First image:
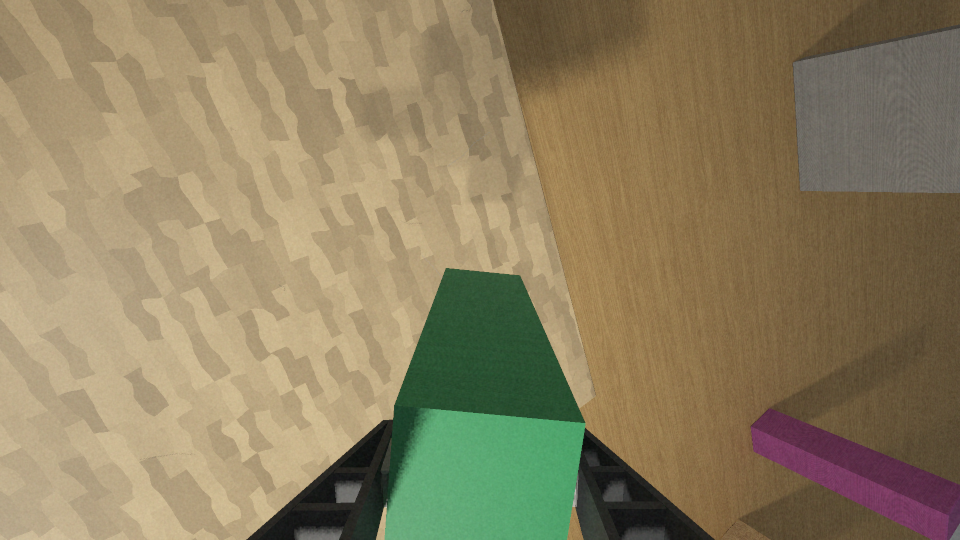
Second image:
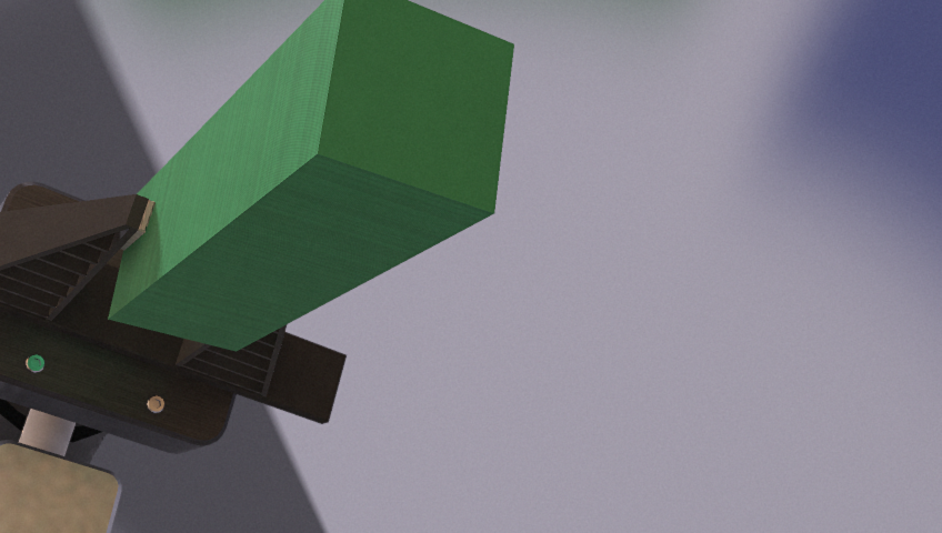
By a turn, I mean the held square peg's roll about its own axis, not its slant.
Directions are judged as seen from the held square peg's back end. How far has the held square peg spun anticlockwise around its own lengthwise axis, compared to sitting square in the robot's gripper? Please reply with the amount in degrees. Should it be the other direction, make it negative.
-6
